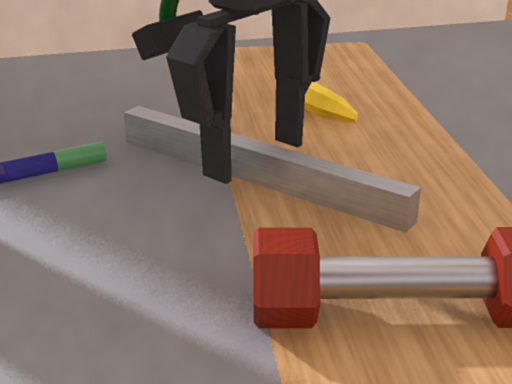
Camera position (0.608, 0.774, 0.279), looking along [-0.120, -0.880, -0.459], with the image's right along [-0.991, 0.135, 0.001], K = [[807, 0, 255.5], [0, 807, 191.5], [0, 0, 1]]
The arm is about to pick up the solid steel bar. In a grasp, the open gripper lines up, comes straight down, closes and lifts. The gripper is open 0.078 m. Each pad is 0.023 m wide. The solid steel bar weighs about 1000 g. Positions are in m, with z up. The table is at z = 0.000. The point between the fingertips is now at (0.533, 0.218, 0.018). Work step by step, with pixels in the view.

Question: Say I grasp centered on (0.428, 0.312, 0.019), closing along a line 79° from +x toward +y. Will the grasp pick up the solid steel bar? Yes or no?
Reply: Open fingertips: (433, 235) and (418, 181)
Their height above the table: 0.019 m
Way in: clear.
The fingers overlap it by 0.008 m from their tips.
They meet a corner or a slope.
That's too steep for friction to hold.
Answer: No
